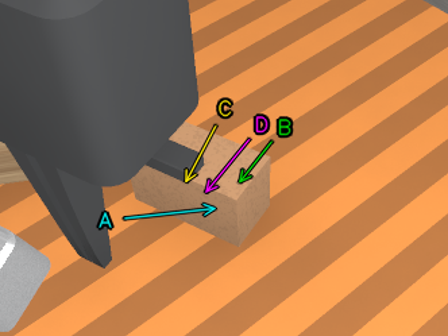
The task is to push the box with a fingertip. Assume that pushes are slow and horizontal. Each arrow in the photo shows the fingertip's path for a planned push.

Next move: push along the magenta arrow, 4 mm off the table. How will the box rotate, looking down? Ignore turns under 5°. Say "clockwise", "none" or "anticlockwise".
none
